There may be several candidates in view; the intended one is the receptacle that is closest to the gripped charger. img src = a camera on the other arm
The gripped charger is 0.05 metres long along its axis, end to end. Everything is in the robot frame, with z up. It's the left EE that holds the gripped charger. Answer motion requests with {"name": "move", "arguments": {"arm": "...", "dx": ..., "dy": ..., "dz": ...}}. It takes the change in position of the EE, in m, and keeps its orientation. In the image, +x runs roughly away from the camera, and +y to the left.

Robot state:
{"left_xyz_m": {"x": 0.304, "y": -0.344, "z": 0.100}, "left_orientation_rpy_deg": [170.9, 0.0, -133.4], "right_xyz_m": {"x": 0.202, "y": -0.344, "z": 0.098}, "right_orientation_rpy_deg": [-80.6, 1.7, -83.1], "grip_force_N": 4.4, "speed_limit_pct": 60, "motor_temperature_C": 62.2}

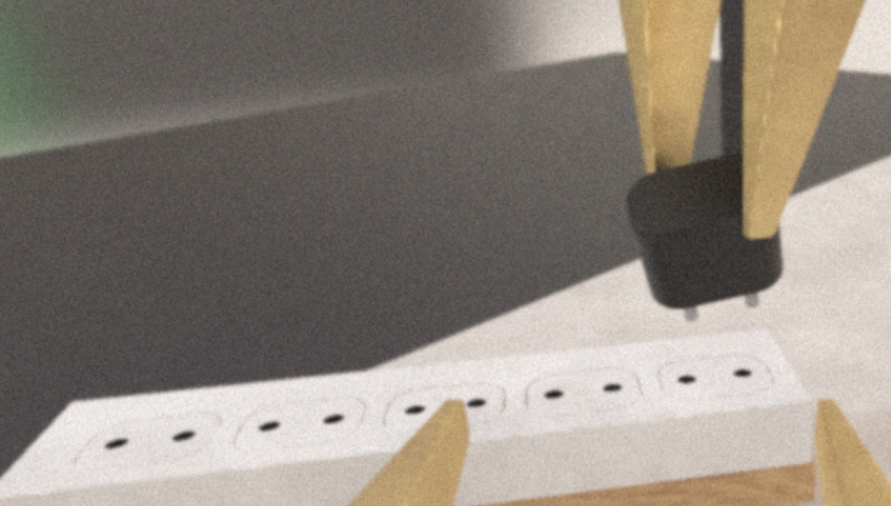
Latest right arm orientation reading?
[-80.6, 1.7, -83.1]
